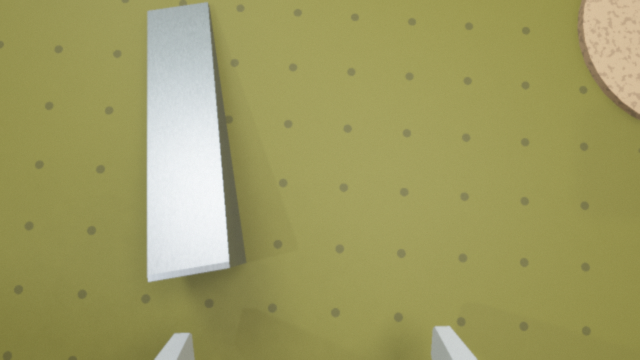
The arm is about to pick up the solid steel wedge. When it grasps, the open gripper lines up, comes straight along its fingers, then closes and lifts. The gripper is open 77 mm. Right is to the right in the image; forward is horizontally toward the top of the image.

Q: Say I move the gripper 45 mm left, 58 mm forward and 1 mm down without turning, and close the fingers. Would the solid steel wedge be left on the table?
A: No.
